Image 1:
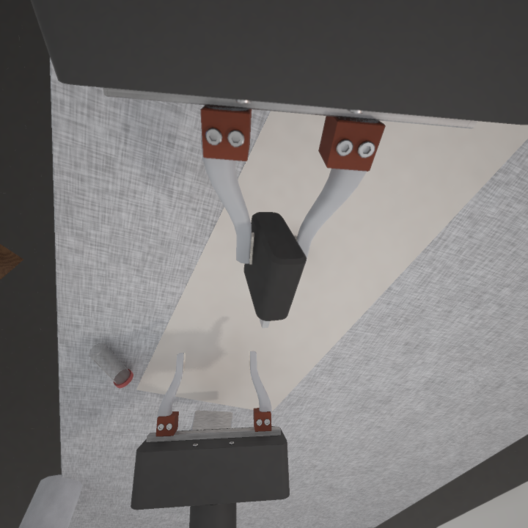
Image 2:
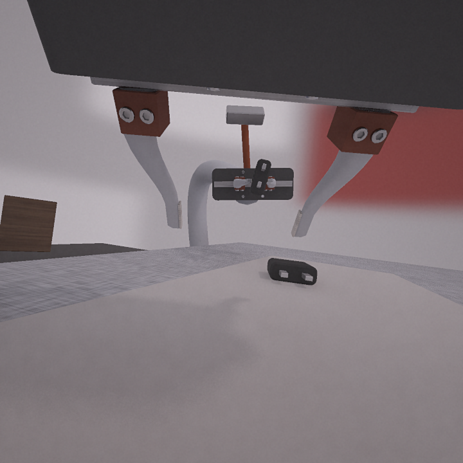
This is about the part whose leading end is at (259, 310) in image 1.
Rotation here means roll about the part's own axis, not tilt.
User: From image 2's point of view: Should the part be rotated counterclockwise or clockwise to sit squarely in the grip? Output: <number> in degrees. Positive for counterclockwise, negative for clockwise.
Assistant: +15
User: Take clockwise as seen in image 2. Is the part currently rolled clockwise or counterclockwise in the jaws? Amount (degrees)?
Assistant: clockwise, 15 deg
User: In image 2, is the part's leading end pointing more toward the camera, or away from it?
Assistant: toward
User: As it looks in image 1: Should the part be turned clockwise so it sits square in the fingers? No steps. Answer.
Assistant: yes
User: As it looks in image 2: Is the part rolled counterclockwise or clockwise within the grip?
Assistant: clockwise
